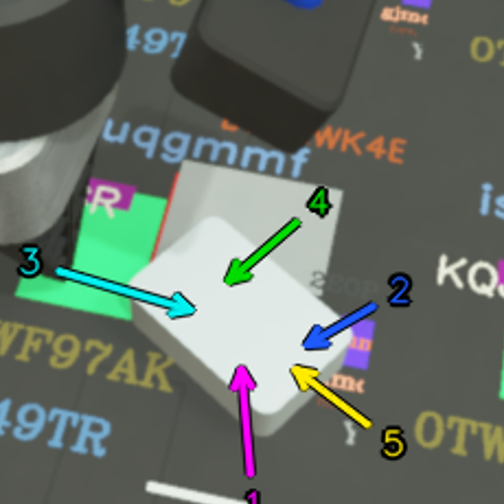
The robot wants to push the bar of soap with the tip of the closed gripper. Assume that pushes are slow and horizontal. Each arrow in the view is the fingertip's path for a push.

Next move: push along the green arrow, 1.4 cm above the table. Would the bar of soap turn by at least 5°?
Yes
